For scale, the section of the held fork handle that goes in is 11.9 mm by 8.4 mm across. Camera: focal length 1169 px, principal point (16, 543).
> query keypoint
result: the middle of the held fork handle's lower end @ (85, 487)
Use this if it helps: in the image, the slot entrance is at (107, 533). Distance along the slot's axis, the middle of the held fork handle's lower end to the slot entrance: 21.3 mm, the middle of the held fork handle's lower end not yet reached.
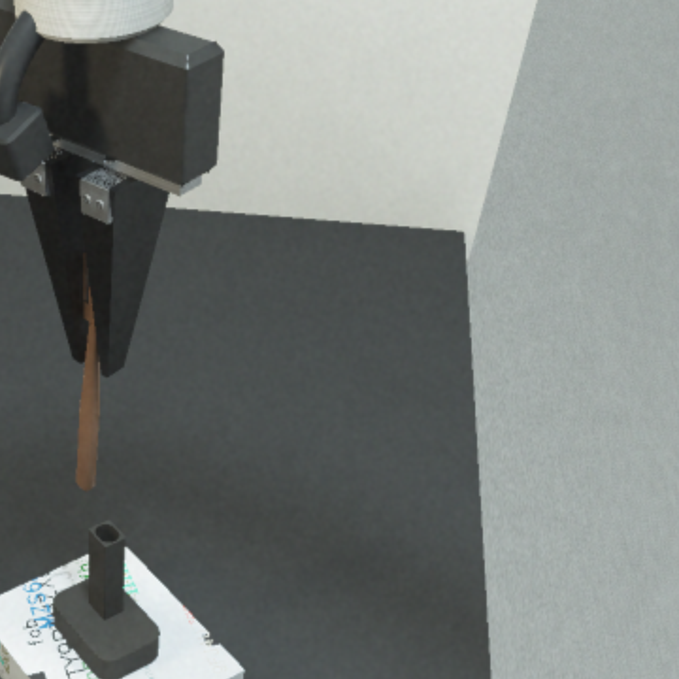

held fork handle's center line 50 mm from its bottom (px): (88, 422)
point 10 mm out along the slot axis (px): (107, 521)
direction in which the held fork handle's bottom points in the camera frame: [0.00, 0.69, 0.73]
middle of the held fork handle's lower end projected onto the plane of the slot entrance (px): (85, 513)
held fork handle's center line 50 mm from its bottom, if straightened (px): (85, 421)
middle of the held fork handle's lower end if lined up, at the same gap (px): (107, 507)
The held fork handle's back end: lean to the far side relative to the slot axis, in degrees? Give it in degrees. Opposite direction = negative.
-1
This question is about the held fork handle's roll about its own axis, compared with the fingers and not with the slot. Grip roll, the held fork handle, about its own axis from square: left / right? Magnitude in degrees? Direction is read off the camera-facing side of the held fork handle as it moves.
Hard to tell from this view: probably between 14 degrees left and 17 degrees right. A closer look or another angle would help.
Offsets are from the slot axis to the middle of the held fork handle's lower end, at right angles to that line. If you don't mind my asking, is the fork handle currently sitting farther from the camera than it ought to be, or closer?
farther
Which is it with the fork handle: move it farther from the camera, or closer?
Move it closer to the camera, 16.9 mm.
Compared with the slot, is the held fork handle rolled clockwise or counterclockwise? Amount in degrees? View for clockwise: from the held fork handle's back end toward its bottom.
Unclear from this view: somewhere between 10 degrees clockwise and 21 degrees counterclockwise. I'd look again from closer, or from another side.
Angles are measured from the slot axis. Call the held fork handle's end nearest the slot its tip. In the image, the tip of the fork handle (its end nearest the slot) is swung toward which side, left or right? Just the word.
left
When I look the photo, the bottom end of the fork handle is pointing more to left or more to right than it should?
left
